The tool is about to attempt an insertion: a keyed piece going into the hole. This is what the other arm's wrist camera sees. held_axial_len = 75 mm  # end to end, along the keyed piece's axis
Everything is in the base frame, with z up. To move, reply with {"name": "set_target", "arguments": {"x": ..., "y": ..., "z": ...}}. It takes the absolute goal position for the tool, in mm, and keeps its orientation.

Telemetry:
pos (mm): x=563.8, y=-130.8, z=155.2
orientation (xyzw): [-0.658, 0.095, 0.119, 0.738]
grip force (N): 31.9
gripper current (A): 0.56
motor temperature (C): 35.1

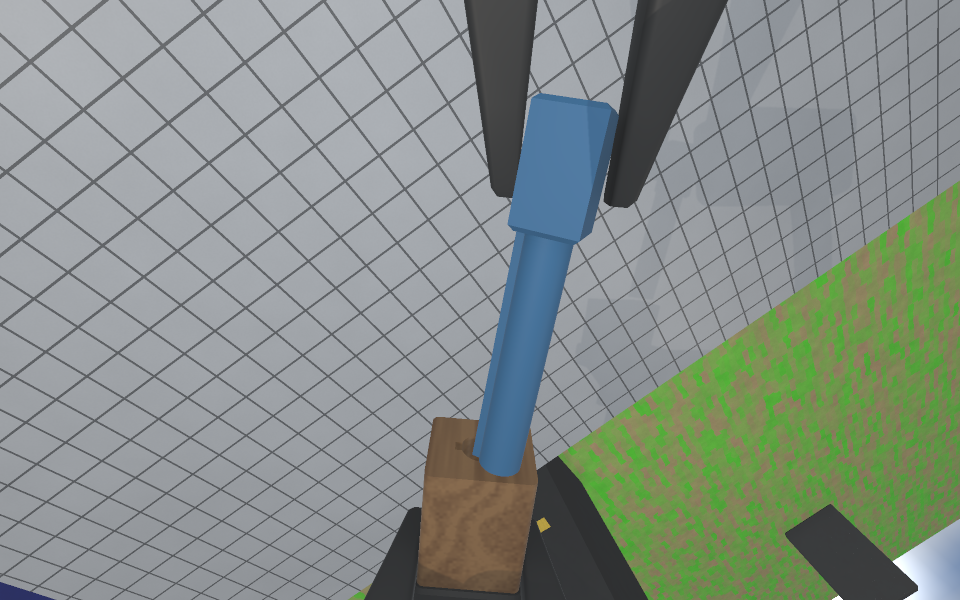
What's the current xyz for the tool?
x=563.8, y=-130.8, z=155.2

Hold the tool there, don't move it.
{"name": "set_target", "arguments": {"x": 563.8, "y": -130.8, "z": 155.2}}

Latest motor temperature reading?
35.1 C
